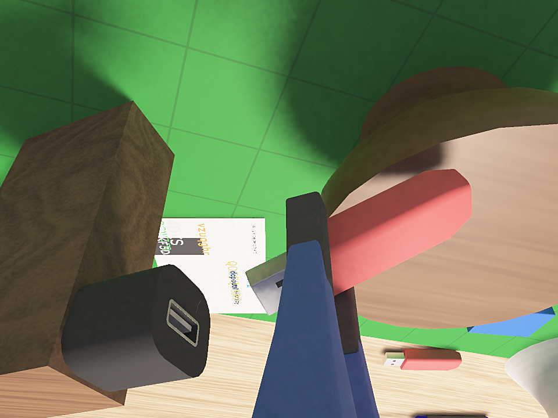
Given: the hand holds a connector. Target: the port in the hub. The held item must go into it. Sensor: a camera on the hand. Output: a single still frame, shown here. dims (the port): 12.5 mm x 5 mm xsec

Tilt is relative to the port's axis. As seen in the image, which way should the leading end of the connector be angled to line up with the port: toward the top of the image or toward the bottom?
top
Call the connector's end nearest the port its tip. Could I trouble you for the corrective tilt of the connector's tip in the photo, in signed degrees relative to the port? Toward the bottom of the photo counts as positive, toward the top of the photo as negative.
-14°
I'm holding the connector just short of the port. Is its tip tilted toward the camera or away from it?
Toward the camera.
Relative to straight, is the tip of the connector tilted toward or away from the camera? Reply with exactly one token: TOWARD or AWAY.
TOWARD
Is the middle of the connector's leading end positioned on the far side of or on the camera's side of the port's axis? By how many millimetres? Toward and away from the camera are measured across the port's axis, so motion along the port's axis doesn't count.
Camera's side, 5 mm
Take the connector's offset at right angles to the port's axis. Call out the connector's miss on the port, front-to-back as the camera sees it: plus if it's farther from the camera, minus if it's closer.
-5 mm
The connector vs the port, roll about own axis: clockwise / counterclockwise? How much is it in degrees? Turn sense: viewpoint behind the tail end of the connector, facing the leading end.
Clockwise, 2°
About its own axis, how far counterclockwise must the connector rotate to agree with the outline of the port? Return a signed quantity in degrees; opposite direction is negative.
+2
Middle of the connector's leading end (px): (256, 294)
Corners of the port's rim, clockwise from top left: (171, 301), (197, 325), (195, 344), (167, 321)
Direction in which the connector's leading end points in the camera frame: [-0.90, 0.44, -0.04]
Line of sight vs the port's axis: 60°
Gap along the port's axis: 21 mm
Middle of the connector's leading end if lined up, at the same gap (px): (267, 306)
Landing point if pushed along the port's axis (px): (170, 312)
